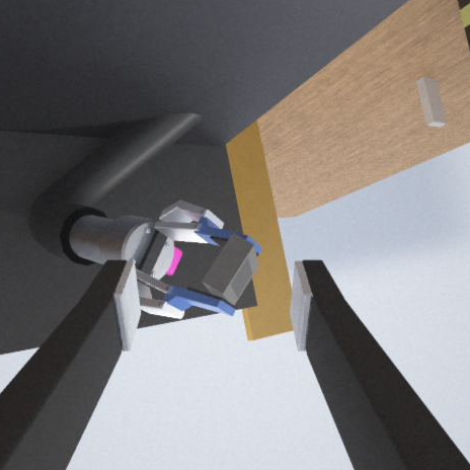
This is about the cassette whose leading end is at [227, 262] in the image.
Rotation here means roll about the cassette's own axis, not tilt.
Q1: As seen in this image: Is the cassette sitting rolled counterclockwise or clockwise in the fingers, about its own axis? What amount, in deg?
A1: Clockwise, 9°
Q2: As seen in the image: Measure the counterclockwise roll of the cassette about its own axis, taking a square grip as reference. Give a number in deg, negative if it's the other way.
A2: -9
